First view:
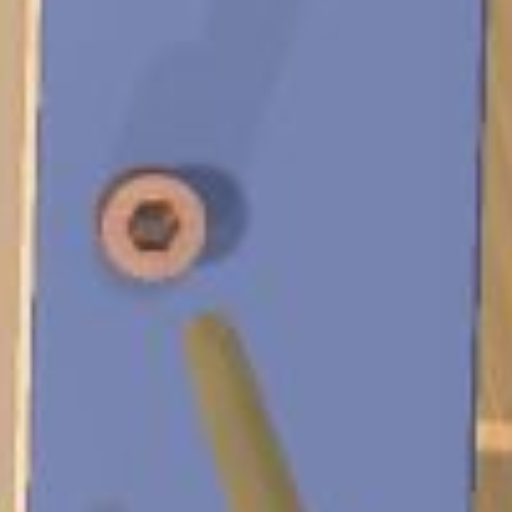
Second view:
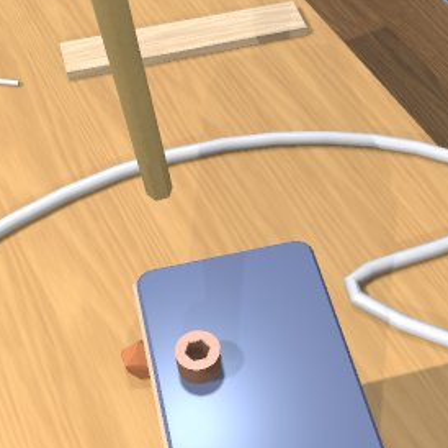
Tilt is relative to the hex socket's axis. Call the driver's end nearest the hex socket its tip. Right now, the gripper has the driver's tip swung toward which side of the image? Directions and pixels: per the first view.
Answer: Right
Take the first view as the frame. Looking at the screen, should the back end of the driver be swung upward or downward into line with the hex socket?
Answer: upward
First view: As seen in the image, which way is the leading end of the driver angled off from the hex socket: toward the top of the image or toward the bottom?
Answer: top
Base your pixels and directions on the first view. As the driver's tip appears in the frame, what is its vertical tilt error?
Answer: Tip tilted up
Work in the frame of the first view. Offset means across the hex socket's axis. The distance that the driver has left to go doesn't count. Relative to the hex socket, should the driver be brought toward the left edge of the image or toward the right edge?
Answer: It should be brought toward the right edge.
